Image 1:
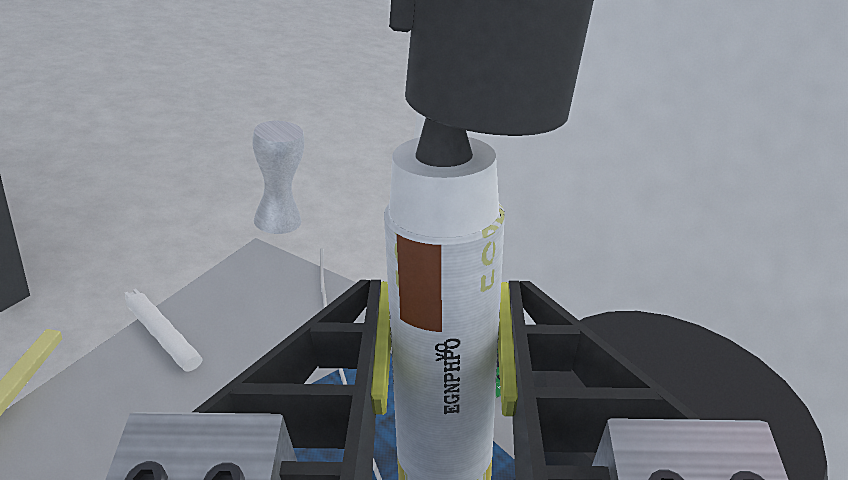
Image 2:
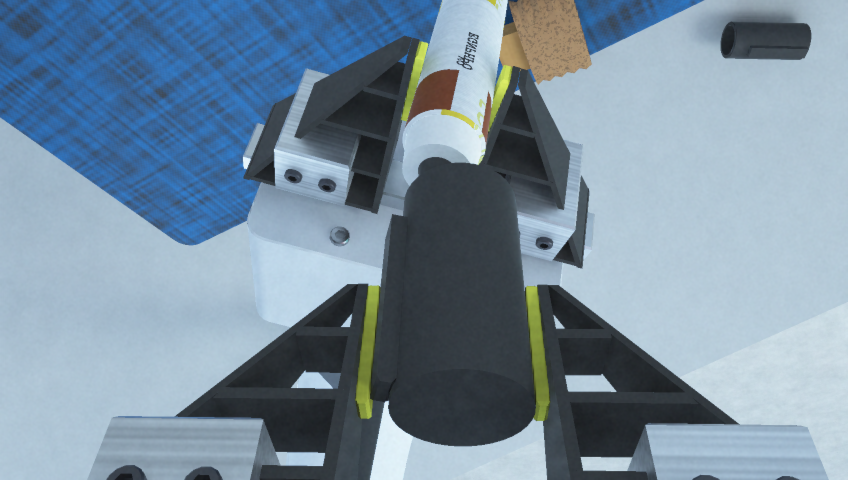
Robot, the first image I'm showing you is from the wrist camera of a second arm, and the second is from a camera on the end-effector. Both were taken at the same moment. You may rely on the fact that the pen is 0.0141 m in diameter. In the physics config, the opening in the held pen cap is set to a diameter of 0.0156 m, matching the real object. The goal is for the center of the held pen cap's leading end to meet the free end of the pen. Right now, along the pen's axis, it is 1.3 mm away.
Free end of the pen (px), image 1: (443, 115)
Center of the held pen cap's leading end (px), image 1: (486, 105)
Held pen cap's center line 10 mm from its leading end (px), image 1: (499, 18)
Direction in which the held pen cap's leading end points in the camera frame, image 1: [-0.10, 0.86, 0.50]
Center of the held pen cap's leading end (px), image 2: (459, 205)
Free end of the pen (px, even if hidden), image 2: (433, 191)
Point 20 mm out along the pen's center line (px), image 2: (414, 278)
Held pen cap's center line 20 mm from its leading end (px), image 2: (460, 295)
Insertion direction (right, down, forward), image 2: [0.15, -0.71, 0.69]
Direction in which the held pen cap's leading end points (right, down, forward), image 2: [0.03, -0.71, 0.70]
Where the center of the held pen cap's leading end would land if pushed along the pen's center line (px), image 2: (460, 200)
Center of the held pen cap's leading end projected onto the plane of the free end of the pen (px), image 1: (485, 116)
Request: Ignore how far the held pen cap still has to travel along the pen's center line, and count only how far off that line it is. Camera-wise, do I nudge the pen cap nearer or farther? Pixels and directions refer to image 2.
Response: nearer
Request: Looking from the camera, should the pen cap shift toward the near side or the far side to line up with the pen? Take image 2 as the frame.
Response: Near side
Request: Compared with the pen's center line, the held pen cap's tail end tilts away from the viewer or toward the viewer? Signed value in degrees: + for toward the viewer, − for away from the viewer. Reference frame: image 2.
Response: +1.2
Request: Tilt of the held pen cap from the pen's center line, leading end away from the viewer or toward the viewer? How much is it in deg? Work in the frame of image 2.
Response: 1.2° away
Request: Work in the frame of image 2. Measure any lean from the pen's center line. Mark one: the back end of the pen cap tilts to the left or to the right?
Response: right
